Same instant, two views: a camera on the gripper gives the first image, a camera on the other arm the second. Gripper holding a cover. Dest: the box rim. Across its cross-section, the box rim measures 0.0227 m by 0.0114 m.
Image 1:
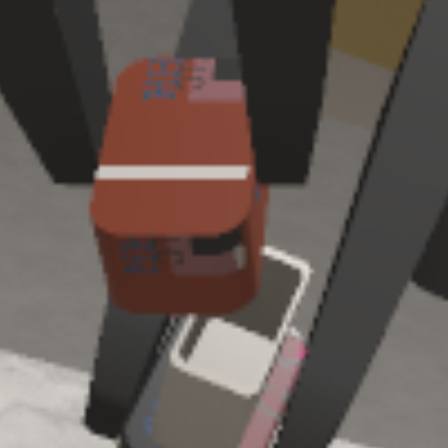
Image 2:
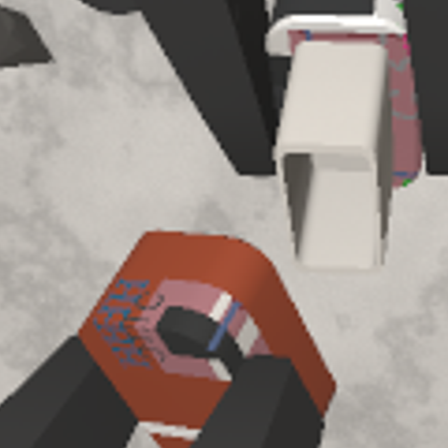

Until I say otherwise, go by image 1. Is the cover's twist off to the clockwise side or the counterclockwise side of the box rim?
counterclockwise

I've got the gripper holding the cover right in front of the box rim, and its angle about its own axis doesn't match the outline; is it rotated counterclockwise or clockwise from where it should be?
It's rotated 15° counterclockwise from where it should be.

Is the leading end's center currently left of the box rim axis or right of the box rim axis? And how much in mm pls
9 mm left

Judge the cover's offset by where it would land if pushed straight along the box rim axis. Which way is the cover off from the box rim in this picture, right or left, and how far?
Left, 9 mm

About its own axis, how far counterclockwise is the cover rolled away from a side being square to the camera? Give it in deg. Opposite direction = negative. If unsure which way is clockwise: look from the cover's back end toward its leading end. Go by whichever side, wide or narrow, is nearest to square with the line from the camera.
-13

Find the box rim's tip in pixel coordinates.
(242, 312)

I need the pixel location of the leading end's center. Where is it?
(193, 223)

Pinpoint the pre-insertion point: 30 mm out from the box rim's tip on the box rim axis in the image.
(295, 153)

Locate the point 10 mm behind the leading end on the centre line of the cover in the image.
(183, 160)

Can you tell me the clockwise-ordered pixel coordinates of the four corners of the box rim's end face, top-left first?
(231, 231), (314, 265), (255, 400), (165, 363)

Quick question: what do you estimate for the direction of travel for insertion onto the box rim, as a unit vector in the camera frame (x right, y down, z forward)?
[-0.27, 0.57, 0.77]

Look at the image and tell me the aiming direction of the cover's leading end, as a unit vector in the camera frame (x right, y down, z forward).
[0.01, 0.65, 0.76]

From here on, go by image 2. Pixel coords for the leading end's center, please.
(242, 317)

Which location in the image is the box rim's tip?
(331, 213)

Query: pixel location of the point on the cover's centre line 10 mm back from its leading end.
(202, 388)

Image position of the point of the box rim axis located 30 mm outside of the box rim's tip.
(299, 428)

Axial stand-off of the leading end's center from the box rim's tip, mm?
15 mm

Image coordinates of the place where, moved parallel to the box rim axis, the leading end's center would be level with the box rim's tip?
(262, 221)

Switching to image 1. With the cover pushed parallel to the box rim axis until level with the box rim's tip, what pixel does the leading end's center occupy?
(173, 297)
